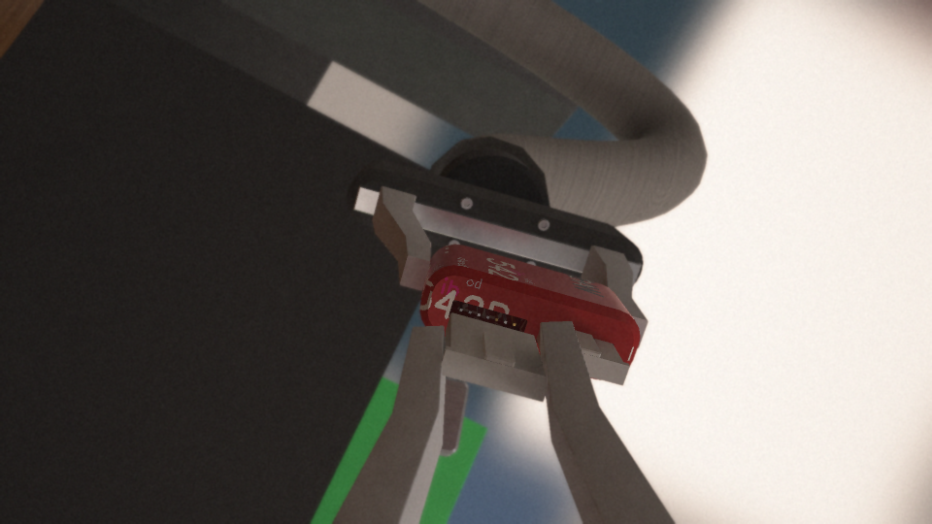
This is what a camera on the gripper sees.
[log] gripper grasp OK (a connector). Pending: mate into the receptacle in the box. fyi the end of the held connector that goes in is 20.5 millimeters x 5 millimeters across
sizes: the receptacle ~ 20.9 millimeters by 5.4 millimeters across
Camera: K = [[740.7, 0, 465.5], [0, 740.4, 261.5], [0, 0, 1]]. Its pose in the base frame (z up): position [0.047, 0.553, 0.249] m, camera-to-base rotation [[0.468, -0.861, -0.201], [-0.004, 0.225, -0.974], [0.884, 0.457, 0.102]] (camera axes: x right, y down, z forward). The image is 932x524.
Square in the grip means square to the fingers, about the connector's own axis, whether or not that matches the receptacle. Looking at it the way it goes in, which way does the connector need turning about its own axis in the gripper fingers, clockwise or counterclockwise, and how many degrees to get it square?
18.7° counterclockwise
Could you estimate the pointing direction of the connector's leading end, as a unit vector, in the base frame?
[0.00, -1.00, -0.01]
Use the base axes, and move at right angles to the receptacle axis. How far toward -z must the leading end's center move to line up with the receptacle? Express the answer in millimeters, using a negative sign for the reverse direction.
-2.3
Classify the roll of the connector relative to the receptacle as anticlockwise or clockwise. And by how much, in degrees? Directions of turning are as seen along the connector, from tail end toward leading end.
0.0°
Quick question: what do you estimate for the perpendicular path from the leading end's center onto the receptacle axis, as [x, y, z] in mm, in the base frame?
[-3.4, 0.0, 2.3]
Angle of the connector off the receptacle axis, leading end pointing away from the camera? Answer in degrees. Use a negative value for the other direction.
0.3
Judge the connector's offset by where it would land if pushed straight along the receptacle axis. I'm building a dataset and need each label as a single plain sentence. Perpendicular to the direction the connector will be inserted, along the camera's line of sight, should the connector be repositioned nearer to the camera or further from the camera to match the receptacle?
It should be repositioned further from the camera.
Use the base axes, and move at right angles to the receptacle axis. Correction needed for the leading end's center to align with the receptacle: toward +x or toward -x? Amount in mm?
3.4 mm -x
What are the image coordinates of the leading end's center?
[490, 333]
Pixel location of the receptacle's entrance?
[488, 319]
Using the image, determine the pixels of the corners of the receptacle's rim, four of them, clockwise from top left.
[453, 299], [528, 320], [522, 338], [447, 317]
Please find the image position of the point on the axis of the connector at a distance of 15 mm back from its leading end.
[492, 355]
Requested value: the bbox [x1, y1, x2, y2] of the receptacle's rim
[447, 299, 528, 338]
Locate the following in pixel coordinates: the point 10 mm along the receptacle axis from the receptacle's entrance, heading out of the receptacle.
[489, 331]
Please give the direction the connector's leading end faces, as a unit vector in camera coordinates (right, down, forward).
[-0.01, -0.23, 0.97]
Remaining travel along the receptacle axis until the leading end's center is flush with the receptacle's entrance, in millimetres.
23.9 mm
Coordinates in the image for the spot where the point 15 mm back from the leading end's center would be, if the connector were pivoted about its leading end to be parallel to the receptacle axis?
[492, 356]
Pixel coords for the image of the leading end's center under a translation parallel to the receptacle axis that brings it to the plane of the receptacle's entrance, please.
[486, 304]
